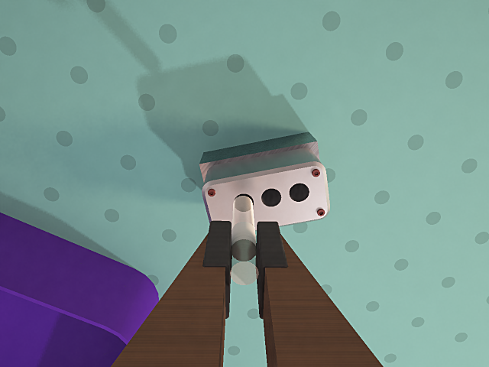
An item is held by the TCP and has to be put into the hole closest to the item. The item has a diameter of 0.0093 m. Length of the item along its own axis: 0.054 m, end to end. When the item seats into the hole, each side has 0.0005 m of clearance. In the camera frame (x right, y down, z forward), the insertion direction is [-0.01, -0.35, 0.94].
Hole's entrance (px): (243, 202)
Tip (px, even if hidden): (242, 203)
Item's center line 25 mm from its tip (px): (243, 229)
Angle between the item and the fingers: 0.0°
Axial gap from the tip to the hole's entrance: 10.9 mm
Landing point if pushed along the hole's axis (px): (242, 194)
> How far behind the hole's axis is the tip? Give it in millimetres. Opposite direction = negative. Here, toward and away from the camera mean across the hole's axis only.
-4.5
